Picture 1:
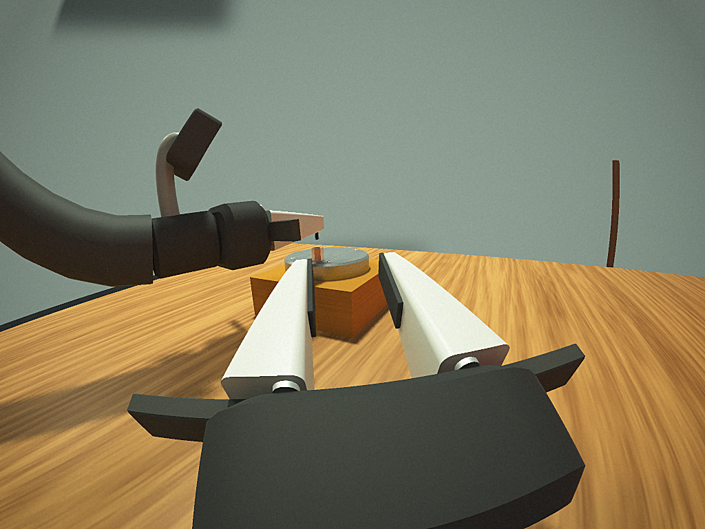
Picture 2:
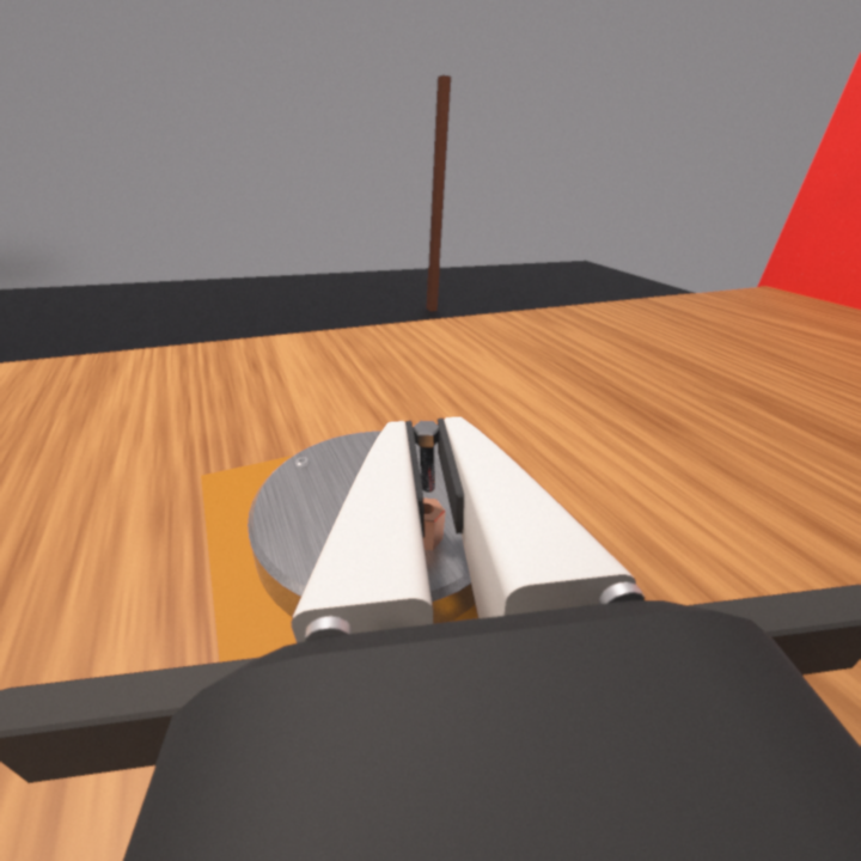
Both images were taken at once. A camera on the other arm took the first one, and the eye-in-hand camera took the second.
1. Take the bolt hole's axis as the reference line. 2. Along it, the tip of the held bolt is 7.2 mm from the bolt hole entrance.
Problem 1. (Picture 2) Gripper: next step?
Tilt the held bolt's top 4 deg right, pivoting on its tip. Then push it straight in.
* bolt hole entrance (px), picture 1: (317, 247)
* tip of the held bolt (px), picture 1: (317, 239)
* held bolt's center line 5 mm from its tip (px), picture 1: (316, 234)
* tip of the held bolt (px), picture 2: (428, 488)
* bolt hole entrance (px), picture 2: (426, 508)
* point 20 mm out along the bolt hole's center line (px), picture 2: (429, 449)
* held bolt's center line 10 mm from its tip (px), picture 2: (427, 458)
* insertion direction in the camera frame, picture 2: [-0.05, 0.85, 0.53]
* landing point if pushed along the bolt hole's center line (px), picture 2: (426, 508)
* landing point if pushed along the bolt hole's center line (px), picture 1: (317, 247)
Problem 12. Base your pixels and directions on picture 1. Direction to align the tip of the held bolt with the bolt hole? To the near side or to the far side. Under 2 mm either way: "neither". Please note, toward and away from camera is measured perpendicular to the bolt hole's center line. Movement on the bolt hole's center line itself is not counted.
neither
